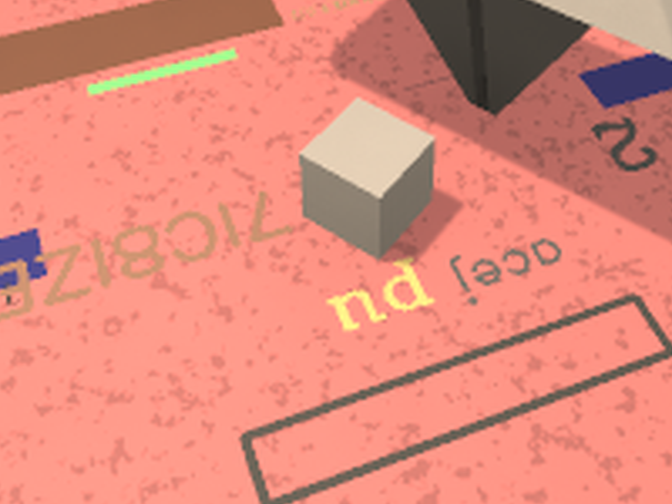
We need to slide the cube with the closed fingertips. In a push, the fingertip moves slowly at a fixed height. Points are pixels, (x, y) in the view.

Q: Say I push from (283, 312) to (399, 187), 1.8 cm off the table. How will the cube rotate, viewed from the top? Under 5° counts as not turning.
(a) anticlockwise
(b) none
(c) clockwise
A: a
